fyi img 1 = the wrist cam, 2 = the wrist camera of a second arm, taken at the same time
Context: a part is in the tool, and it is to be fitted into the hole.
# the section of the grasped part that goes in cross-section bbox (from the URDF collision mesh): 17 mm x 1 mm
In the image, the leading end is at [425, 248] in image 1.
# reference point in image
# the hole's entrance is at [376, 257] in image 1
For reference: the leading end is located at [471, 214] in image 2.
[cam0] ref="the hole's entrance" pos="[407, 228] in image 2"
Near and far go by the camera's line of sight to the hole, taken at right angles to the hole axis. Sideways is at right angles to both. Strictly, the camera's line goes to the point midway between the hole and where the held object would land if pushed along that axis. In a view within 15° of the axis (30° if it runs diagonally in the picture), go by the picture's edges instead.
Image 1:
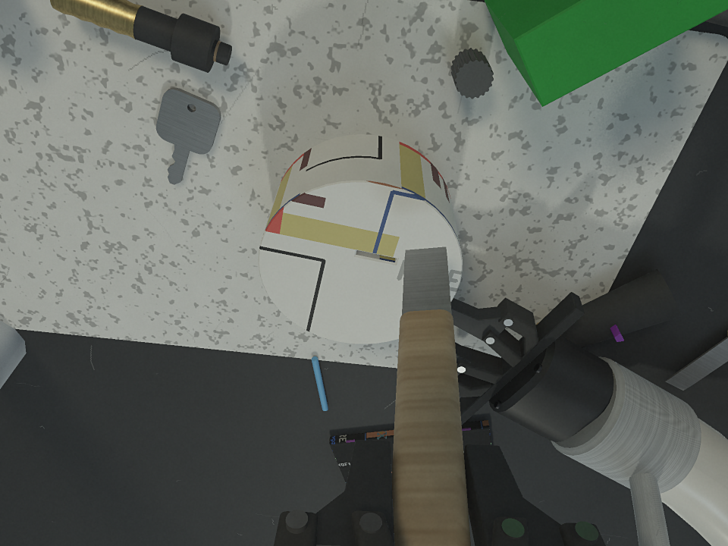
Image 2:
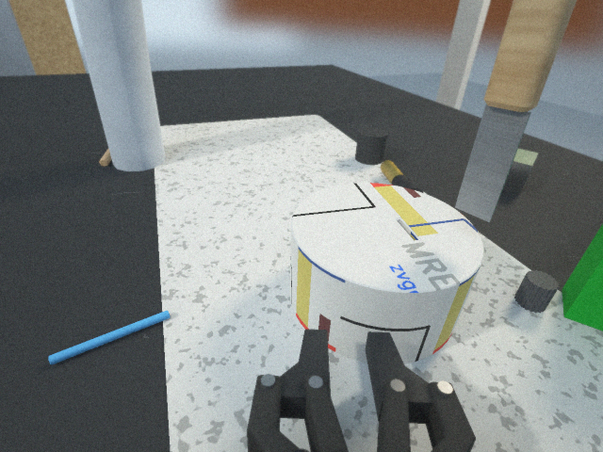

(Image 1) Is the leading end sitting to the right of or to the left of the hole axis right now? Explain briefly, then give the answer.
Leading end at [425, 248], hole at [376, 257]
Gap along the axis ≈ 15.6 mm
Pushed straight in, it lands at [423, 228]
Its miss has a component of 48.4 px to the right
Scale that way ≈ 2.25 px/mm
Offset = 48.4 / 2.25 = 21.5 mm
Final answer: Right

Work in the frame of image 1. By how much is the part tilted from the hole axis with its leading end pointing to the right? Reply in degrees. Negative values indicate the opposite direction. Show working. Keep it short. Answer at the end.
Leading end at [425, 248]
50 mm back along its center line: [426, 326]
If it were straight, that would be at [434, 333]
The difference has a component of 8.1 px to the left
At about 3.0 px/mm, that's 8.1 / 3.0 = 2.7 mm
Its tail end leans asin(2.7 / 50) = 3° that way, so its leading end points to the right
Final answer: 3

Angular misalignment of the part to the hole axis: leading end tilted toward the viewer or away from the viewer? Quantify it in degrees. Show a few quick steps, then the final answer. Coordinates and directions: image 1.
If it were straight, the part would be seen about 35° from end-on
It's seen about 31° from end-on
Its tail end leans 35 - 31 = 4° toward the viewer, so its leading end points away from the viewer
Final answer: 4° away

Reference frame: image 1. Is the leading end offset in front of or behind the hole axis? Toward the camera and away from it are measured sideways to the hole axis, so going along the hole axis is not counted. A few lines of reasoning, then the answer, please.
Image 1: leading end at [425, 248], hole at [376, 257]
Image 2: leading end at [471, 214], hole at [407, 228]
Let g be the gap along the axis, d the offset away from image 1's camera, and s the offset to the right in image 1
s ≈ 21.5 mm
In image 1 it looks -3.9 mm out along the axis: 0.59 g + 0.81 d - 0.06 s = -3.9
In image 2 it looks 12.6 mm out along the axis: 0.85 g - 0.43 d - 0.32 s = 12.6
Solving: g = 15.6 mm, d = -14.6 mm
Final answer: In front

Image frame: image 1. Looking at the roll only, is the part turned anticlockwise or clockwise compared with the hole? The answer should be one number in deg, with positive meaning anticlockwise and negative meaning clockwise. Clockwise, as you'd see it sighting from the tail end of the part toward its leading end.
22

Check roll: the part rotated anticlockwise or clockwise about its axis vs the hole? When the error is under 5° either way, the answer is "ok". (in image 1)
Anticlockwise

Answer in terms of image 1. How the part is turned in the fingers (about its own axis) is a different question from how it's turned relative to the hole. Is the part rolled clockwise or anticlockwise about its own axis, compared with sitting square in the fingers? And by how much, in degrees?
11° anticlockwise
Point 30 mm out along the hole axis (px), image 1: [375, 300]
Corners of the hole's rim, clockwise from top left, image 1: [356, 251], [396, 259], [395, 263], [355, 255]
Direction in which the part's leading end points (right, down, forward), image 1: [0.09, -0.56, 0.82]
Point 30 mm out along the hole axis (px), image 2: [420, 173]
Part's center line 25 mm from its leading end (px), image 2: [489, 161]
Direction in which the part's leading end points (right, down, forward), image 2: [-0.06, 0.87, 0.48]
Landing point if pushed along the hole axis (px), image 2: [461, 242]
